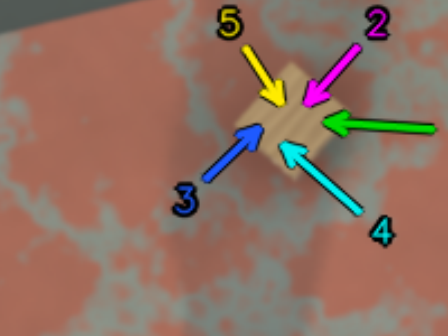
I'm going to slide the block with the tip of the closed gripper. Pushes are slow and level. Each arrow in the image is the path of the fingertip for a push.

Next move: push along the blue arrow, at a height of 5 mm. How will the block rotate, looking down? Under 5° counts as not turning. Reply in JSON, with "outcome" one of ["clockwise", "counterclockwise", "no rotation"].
{"outcome": "clockwise"}
